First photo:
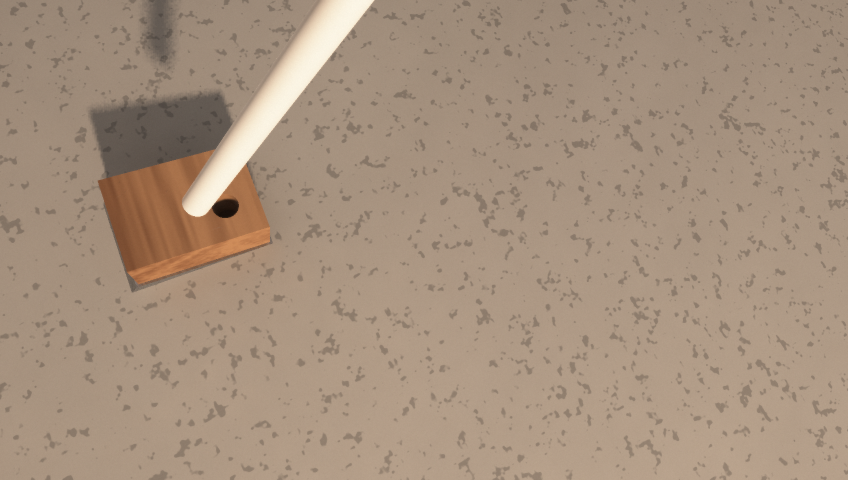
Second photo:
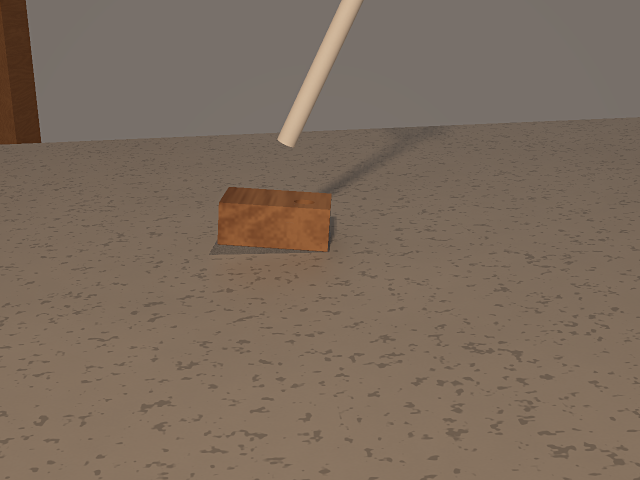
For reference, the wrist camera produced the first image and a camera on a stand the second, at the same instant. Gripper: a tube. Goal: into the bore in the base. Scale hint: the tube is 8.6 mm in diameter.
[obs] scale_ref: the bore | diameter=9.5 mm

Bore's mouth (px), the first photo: x=225, y=205
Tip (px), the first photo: x=196, y=203
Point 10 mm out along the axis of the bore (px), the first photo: x=223, y=196
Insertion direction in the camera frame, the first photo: [-0.23, 0.28, 0.93]
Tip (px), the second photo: x=285, y=142
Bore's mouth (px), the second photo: x=304, y=201
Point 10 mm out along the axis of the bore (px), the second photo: x=305, y=180
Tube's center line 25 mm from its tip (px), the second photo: x=309, y=92
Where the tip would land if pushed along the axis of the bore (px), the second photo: x=282, y=203
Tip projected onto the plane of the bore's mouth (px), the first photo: x=205, y=230
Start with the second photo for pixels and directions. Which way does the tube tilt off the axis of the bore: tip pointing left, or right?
Left
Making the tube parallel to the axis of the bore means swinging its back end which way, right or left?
Left
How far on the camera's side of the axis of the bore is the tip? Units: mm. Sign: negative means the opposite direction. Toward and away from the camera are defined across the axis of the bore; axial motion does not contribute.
6.3
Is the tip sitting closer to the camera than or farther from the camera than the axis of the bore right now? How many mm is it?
6.3 mm closer
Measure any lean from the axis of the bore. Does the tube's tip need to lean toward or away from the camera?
It needs to lean toward the camera.
